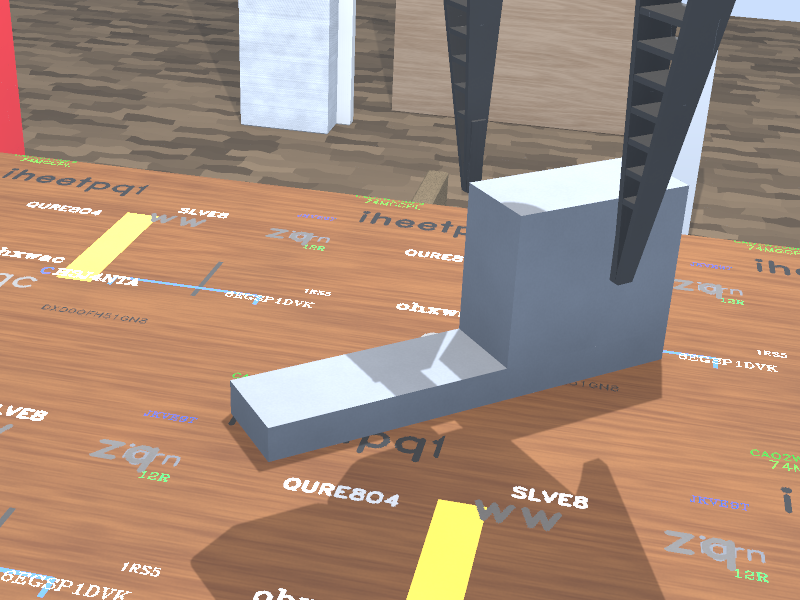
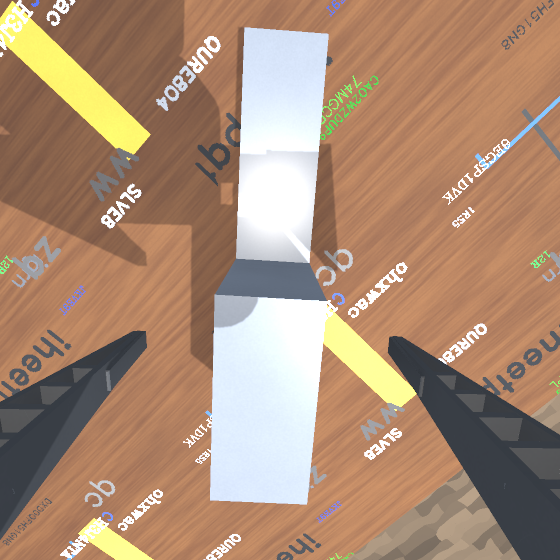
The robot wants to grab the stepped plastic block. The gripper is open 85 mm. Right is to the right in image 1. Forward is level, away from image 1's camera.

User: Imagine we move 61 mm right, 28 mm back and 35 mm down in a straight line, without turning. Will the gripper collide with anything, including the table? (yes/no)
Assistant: yes
